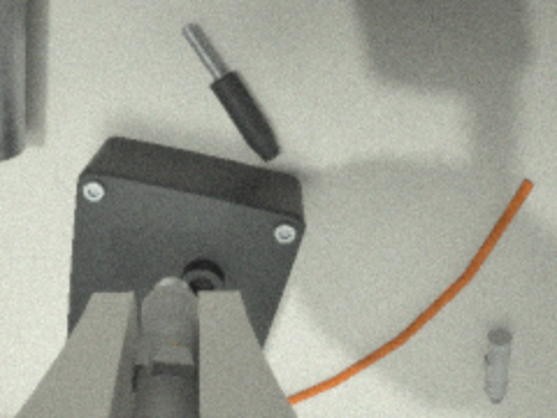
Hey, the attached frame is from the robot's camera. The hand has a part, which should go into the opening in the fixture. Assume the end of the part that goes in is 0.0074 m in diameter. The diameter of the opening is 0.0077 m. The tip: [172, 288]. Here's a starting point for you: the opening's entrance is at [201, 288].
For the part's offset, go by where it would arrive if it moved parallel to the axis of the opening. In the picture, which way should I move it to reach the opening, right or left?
right
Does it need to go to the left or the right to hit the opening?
right
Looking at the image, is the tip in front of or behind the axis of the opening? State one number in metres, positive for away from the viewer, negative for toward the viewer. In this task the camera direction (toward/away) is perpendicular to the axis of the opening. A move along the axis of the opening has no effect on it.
-0.0320
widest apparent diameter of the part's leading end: 30 px
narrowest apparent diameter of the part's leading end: 24 px
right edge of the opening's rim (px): [214, 291]
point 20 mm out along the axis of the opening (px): [192, 333]
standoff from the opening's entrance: 0.0479 m
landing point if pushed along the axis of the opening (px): [201, 179]
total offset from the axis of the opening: 0.0326 m
